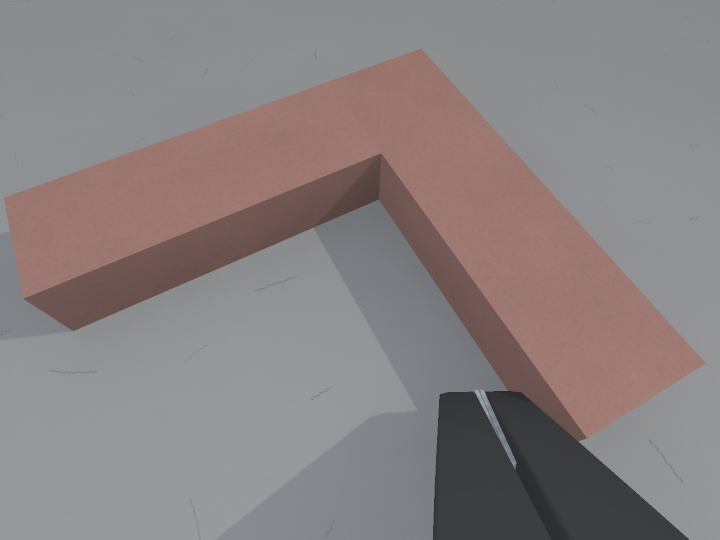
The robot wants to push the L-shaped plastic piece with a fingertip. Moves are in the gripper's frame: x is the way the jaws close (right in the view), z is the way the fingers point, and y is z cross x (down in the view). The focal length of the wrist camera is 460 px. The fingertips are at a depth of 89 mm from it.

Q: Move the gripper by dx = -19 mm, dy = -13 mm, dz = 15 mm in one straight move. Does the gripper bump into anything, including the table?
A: No.

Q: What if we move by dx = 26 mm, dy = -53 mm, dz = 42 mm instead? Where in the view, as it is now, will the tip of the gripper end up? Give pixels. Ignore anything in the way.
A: (556, 106)

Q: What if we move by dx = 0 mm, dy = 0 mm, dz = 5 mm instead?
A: (471, 386)

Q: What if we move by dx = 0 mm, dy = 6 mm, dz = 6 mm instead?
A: (468, 407)
